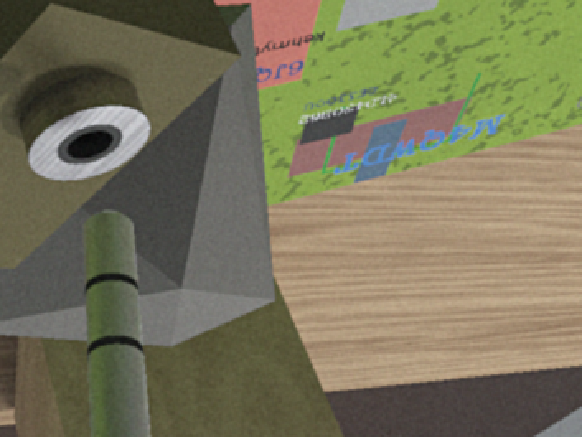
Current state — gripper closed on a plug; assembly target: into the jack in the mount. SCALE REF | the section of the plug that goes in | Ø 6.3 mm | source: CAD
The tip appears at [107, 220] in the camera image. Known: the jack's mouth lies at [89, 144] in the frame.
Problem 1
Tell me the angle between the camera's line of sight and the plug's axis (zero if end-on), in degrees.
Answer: 57°
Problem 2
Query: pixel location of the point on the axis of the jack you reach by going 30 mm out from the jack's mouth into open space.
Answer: [162, 368]
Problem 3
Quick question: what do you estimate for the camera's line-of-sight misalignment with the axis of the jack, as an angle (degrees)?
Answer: 60°
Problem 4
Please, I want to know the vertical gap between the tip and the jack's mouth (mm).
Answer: 11.9 mm
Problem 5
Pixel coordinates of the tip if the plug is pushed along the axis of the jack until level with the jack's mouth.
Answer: [82, 140]
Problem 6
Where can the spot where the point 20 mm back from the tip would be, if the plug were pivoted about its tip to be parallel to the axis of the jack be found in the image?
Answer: [159, 383]
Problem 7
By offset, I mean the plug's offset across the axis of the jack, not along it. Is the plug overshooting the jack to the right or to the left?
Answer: left
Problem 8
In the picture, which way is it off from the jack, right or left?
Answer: left
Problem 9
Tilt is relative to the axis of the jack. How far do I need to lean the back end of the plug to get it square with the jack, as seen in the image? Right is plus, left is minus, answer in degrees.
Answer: 13°
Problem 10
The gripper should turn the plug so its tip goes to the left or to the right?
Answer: So the tip goes to the left.
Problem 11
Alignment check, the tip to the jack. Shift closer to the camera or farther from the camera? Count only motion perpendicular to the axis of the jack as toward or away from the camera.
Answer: Farther
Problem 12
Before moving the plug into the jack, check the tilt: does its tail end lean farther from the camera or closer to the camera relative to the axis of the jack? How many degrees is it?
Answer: Closer, 9°
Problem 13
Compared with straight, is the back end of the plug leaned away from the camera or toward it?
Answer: Toward the camera
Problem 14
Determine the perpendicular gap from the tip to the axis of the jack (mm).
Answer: 1.9 mm
